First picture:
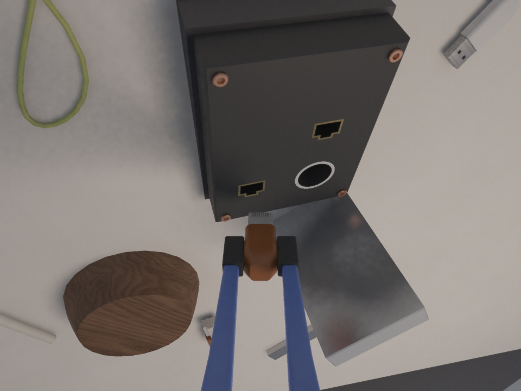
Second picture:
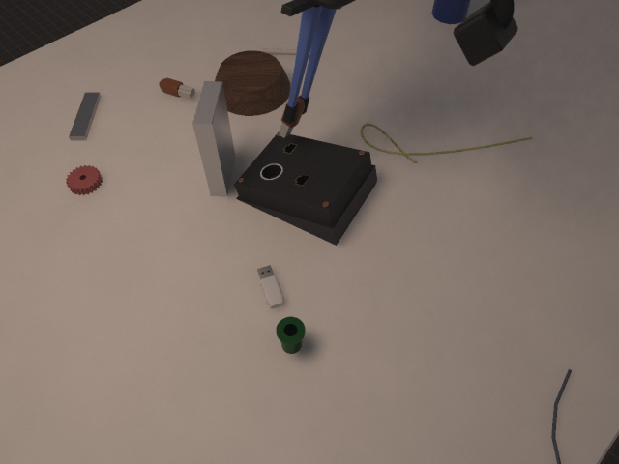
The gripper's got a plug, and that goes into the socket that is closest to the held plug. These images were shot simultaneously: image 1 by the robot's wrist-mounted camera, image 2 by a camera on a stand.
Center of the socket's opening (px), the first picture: (251, 188)
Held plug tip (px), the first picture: (260, 218)
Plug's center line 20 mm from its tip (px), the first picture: (260, 242)
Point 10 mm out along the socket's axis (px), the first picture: (257, 204)
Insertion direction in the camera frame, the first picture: [-0.28, -0.79, 0.54]
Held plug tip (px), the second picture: (284, 134)
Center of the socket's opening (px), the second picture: (290, 148)
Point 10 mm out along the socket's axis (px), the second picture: (288, 140)
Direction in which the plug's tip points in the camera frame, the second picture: [-0.33, 0.63, 0.70]
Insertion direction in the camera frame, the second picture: [0.19, 0.65, 0.74]
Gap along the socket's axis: 16.9 mm
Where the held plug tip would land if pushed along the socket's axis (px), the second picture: (288, 147)
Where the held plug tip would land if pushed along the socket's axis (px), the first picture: (251, 190)

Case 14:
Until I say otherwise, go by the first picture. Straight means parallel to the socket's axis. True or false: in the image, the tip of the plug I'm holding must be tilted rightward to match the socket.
False

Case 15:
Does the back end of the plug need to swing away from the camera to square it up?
Yes

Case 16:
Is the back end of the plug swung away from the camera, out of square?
No

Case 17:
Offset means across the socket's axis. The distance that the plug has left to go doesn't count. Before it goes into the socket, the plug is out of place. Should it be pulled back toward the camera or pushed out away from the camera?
Pulled back

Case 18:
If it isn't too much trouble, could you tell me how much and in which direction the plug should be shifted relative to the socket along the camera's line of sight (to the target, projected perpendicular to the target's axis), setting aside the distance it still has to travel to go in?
2.2 mm toward the camera

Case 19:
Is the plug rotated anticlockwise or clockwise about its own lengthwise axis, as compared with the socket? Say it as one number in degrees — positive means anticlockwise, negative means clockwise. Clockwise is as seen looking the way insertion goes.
-1

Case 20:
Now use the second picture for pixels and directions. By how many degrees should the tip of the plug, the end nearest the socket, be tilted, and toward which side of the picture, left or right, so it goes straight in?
30° to the right

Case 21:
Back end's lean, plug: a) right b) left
a
